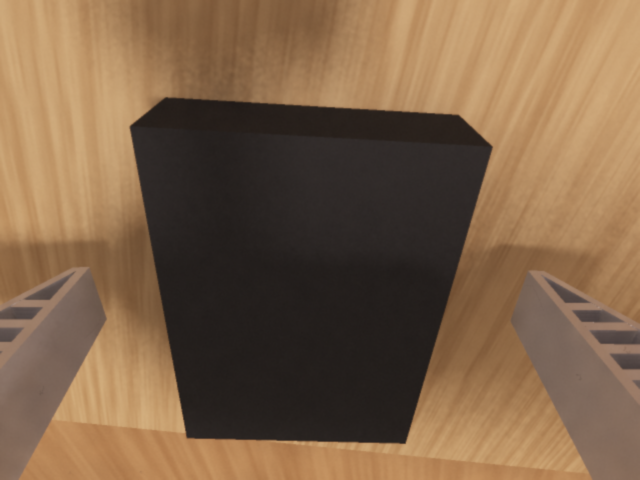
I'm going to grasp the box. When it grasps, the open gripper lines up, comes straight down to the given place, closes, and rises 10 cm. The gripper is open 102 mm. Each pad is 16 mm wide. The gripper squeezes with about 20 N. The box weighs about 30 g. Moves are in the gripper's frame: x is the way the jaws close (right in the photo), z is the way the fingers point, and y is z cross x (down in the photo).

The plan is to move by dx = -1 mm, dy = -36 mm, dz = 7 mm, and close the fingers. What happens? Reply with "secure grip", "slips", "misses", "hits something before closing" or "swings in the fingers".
secure grip

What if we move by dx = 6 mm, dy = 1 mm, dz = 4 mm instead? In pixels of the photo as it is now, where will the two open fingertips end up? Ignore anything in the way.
[131, 288] and [534, 290]
